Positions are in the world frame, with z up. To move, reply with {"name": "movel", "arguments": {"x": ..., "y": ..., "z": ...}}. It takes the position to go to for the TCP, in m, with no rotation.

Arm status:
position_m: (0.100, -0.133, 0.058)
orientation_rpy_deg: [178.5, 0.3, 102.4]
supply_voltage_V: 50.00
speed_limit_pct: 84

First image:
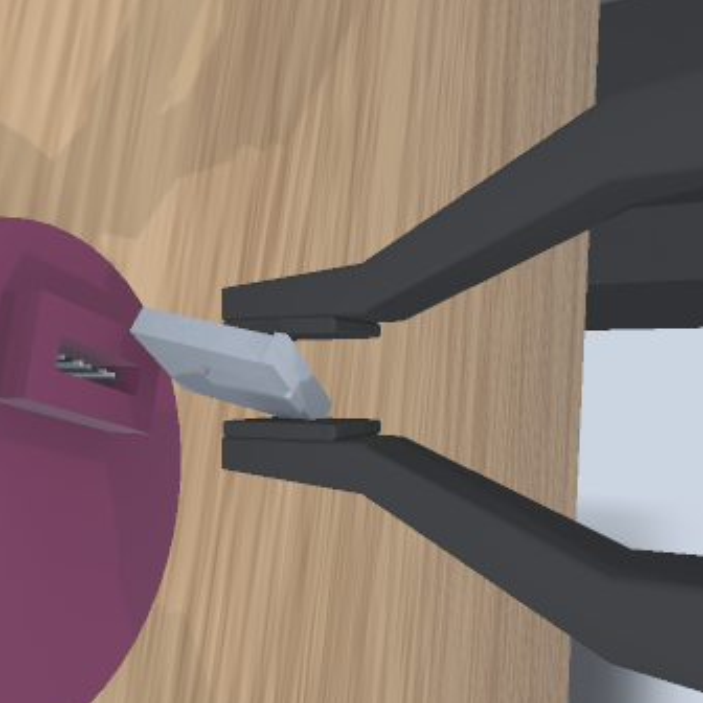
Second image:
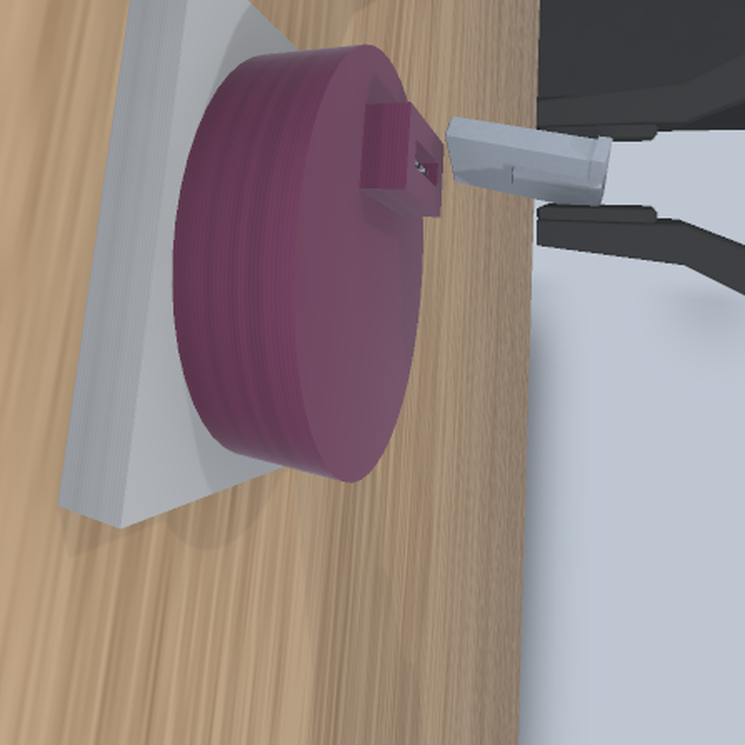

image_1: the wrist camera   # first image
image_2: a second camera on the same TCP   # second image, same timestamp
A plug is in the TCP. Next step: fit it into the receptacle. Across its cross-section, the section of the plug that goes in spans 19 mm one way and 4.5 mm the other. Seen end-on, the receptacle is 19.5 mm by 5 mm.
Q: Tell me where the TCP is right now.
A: (0.100, -0.133, 0.058)
